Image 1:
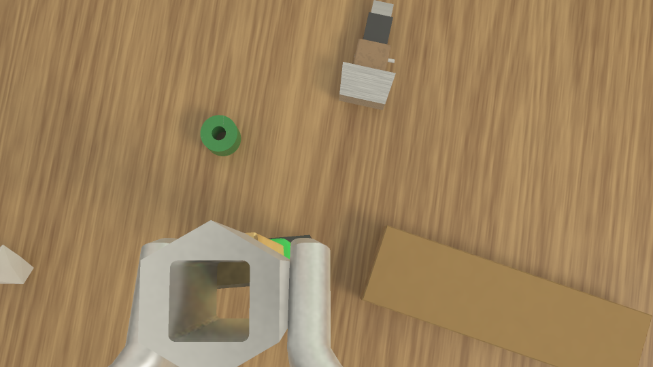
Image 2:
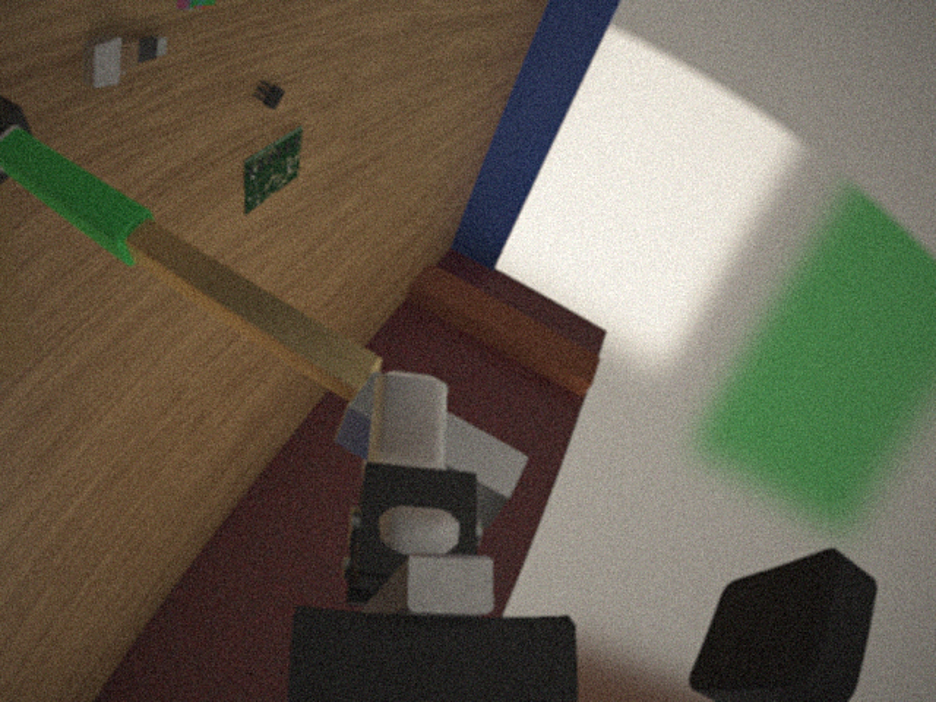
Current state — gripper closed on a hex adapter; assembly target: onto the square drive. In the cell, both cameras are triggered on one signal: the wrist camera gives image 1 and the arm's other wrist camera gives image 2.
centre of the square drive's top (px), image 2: (370, 383)
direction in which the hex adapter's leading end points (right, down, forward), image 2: [-0.87, -0.49, 0.05]
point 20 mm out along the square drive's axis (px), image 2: (449, 429)
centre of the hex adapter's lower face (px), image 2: (357, 405)
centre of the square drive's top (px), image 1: (232, 260)
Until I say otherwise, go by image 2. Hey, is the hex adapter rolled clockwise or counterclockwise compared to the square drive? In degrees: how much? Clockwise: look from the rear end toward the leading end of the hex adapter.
5° clockwise
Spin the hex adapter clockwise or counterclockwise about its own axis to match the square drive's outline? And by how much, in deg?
5° counterclockwise
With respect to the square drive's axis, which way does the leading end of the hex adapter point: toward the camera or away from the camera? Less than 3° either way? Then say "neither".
neither
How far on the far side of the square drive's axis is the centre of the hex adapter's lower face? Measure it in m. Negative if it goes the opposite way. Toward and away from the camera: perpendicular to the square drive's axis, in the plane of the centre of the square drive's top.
-0.0001
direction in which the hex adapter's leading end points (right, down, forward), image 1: [0.00, 0.12, 0.99]
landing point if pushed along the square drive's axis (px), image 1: (244, 290)
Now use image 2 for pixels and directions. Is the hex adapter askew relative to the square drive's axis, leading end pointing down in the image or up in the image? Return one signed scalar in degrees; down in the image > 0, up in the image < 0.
0
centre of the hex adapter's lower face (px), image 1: (244, 290)
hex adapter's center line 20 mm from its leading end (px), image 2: (436, 451)
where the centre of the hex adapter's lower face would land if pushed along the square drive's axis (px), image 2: (357, 405)
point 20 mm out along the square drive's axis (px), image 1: (213, 259)
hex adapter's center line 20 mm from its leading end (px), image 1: (228, 294)
